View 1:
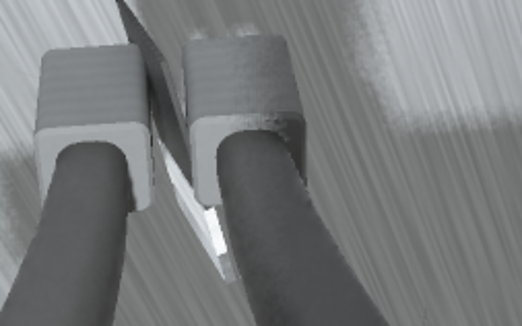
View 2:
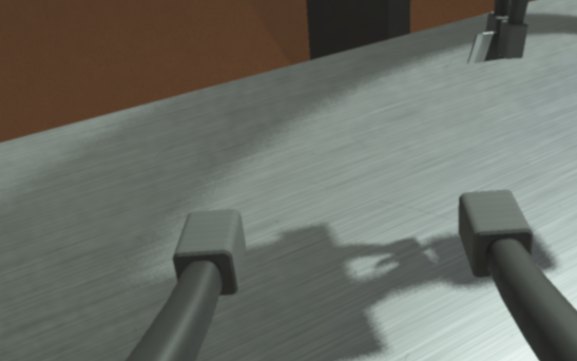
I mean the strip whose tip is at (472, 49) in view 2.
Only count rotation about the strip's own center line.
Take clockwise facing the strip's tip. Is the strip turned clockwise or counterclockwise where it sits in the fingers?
Clockwise
